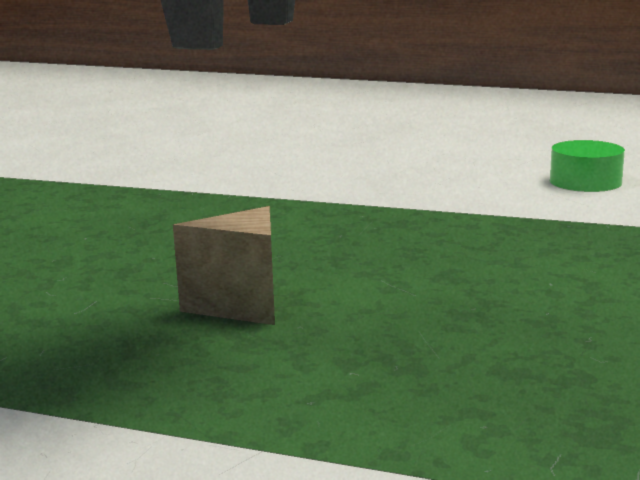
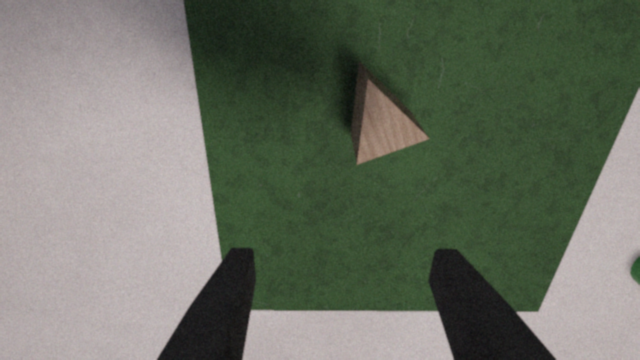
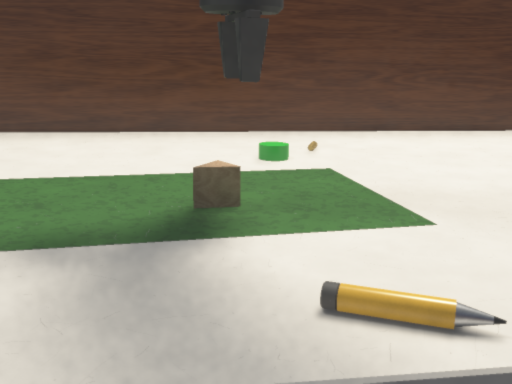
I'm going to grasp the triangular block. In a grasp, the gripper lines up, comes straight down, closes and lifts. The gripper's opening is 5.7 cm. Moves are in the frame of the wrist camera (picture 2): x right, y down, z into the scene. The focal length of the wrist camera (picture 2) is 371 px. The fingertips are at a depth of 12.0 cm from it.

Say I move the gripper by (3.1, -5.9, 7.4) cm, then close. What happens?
It's held firmly, and lifts cleanly.

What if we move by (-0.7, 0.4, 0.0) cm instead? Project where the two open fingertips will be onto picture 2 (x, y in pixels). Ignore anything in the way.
(232, 278) and (408, 278)

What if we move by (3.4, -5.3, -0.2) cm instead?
(359, 97) and (537, 99)

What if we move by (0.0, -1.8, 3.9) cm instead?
(271, 201) and (404, 202)

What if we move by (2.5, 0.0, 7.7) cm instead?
(328, 231) and (435, 231)

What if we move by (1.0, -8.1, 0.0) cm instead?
(284, 12) and (460, 15)

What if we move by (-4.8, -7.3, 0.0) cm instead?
(106, 36) and (284, 39)

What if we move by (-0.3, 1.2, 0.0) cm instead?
(246, 300) and (422, 301)

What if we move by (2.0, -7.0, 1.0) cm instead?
(318, 55) and (481, 58)
